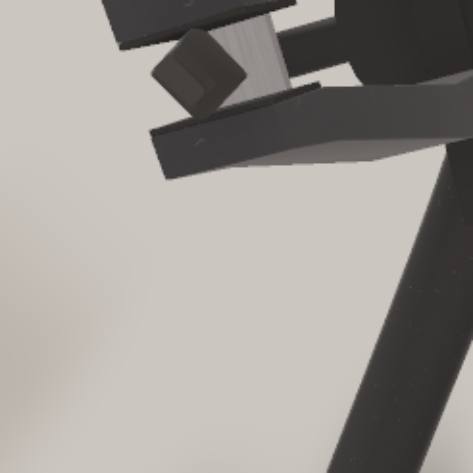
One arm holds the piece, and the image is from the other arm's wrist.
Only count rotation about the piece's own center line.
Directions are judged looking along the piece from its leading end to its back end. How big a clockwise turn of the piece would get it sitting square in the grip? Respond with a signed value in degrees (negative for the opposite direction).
+28.5

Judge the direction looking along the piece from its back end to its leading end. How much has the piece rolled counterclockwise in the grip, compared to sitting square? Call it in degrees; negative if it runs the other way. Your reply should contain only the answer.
-28.5

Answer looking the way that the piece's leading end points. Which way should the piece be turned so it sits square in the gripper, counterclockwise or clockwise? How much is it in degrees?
28.5° counterclockwise
